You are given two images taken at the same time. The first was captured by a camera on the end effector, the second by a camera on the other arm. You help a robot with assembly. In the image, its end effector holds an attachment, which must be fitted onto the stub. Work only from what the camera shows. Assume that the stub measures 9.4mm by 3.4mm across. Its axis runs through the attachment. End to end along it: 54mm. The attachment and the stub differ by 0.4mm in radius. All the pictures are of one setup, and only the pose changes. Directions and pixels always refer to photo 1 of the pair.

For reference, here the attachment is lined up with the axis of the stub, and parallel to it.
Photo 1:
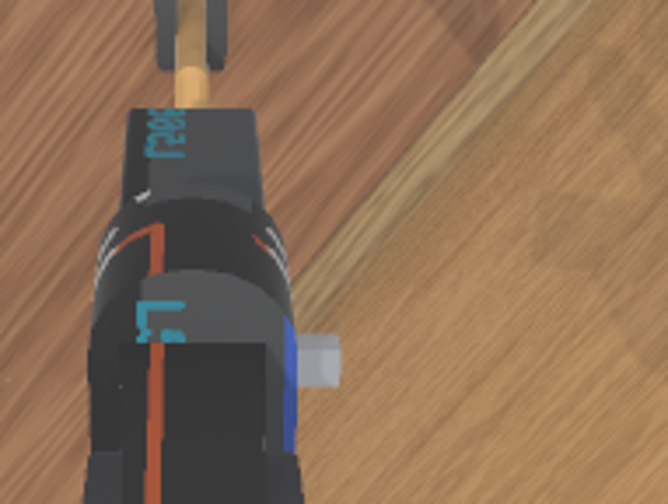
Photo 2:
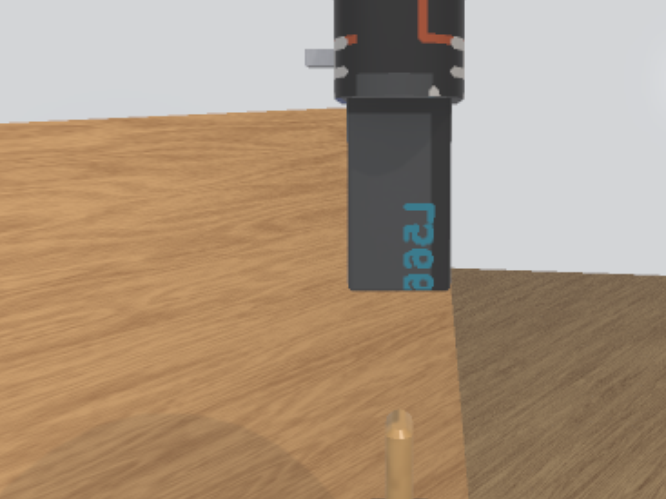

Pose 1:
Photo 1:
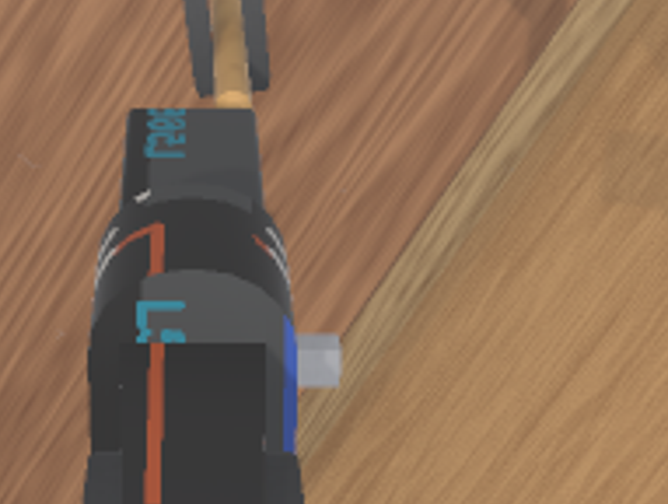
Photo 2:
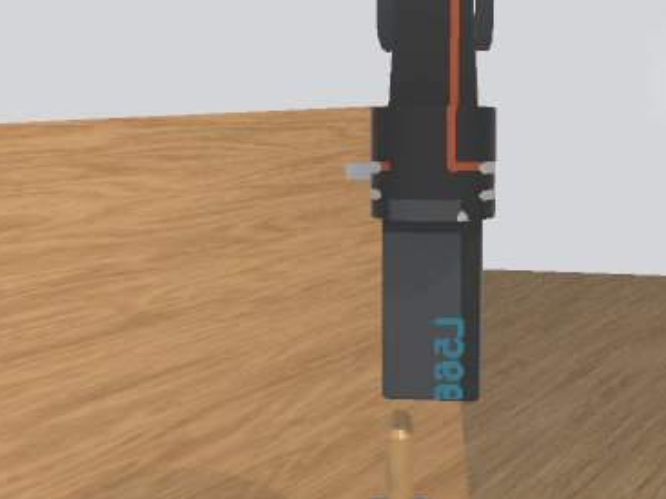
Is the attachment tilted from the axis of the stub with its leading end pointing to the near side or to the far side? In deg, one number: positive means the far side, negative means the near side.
0
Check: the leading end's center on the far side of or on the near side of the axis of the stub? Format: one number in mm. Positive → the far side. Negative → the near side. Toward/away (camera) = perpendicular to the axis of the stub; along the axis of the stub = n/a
3.4
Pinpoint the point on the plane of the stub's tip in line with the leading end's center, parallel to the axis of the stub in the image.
[191, 172]
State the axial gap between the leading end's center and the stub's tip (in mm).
4.3 mm
